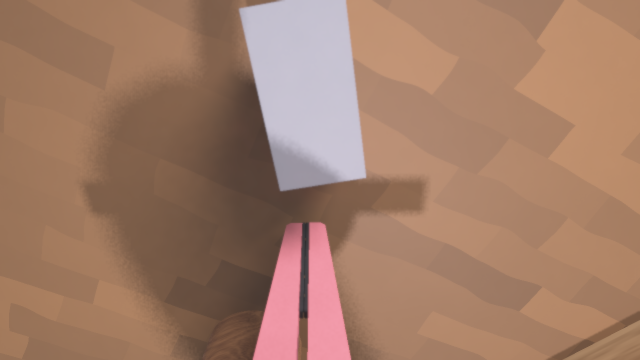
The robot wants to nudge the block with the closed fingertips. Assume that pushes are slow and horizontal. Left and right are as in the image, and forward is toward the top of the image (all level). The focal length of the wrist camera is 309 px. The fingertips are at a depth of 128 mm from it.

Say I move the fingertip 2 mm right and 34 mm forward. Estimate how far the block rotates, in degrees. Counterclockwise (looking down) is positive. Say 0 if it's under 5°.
0
